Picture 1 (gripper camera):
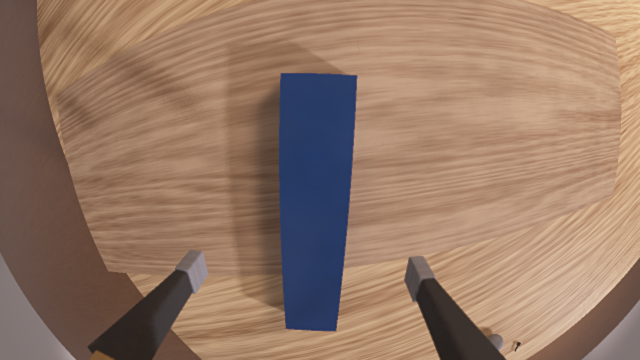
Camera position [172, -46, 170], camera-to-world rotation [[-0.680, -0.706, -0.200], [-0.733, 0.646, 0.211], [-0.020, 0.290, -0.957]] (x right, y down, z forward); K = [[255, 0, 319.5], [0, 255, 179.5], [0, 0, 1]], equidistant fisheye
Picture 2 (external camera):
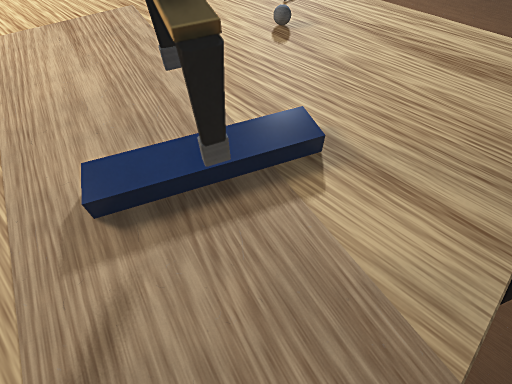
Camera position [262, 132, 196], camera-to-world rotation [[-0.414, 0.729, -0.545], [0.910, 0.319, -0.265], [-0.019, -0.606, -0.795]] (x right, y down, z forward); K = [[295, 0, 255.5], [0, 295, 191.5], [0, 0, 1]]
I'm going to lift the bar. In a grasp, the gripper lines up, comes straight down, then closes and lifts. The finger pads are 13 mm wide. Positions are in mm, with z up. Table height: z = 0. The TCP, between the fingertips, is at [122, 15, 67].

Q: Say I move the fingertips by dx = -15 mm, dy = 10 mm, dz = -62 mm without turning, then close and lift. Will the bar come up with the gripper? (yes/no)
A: yes

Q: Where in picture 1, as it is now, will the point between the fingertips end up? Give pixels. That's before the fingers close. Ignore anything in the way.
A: [314, 239]

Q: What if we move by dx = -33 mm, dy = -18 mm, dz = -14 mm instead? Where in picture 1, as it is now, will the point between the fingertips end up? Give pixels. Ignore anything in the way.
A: [368, 272]

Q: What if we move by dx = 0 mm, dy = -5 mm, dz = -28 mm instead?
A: [312, 237]

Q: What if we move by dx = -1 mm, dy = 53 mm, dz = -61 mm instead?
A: [263, 258]

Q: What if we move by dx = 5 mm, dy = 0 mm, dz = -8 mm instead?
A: [297, 255]
